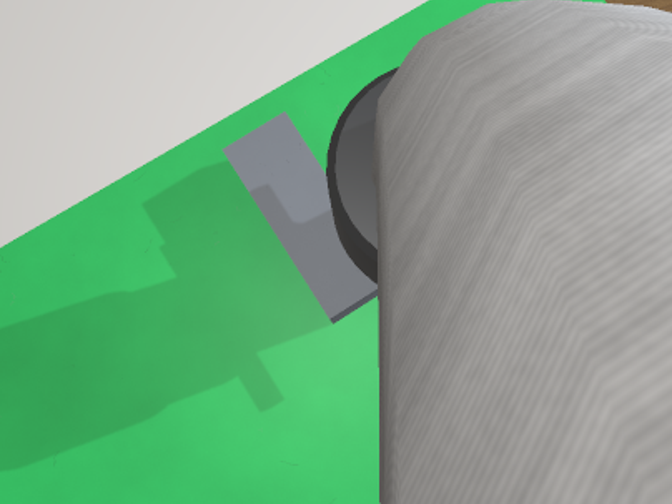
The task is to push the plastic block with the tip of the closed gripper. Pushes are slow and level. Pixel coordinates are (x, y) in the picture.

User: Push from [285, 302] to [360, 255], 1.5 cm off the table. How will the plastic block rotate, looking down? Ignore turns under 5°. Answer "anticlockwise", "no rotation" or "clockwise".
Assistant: anticlockwise
